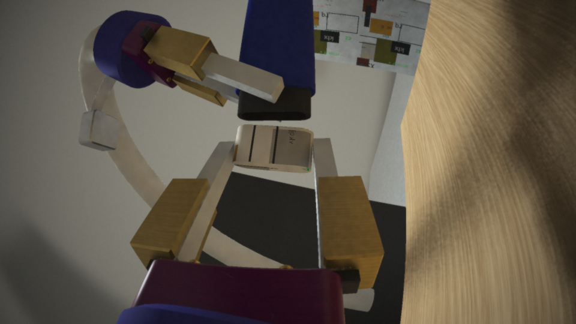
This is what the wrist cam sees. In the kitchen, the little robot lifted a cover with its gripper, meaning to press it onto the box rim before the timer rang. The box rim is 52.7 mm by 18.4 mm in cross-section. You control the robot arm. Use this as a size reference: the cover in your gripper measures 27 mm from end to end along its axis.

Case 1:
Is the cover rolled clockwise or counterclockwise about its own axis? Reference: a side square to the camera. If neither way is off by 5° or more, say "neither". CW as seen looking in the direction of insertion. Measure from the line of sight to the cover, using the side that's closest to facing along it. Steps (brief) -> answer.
Across its leading end, its midline runs from (239, 129) to (313, 134)
Square to the camera, that would run from (237, 127) to (313, 136)
So it's rolled about 10° counterclockwise
Answer: counterclockwise

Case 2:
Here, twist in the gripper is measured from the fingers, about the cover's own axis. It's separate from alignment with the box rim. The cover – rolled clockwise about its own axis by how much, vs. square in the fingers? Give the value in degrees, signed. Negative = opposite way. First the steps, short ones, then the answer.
Across its leading end, its midline runs from (239, 129) to (313, 134)
Square in the fingers, that would run from (239, 129) to (313, 134)
So it's rolled about 0°
Answer: 0

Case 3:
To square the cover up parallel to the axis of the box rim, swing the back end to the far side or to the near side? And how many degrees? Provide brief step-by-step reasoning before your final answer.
If it were straight, the cover would be seen about 72° from end-on
It's seen about 69° from end-on
Its back end leans 72 - 69 = 3° to the near side, so its leading end points to the far side
Answer: far side, 3°

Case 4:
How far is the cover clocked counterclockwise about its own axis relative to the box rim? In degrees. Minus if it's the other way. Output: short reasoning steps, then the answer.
Across its leading end, its midline runs from (239, 129) to (313, 134)
Matched to the box rim, that would run from (239, 129) to (313, 134)
So it's rolled about 0°
Answer: 0

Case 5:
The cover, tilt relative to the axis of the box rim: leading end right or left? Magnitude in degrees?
right, 5°

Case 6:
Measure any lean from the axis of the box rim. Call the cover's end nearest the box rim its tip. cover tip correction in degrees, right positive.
-5

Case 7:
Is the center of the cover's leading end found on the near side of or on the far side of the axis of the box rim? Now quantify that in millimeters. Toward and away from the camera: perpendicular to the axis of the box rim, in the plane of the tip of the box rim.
far side, 12.6 mm

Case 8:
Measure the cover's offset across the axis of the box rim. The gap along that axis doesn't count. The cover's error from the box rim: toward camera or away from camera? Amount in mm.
Away from camera, 12.6 mm.
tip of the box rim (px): (273, 116)
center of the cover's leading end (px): (275, 131)
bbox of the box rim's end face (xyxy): [237, 111, 310, 120]
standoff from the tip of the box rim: 7.5 mm
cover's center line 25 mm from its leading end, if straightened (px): (274, 164)
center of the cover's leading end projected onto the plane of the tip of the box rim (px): (276, 122)
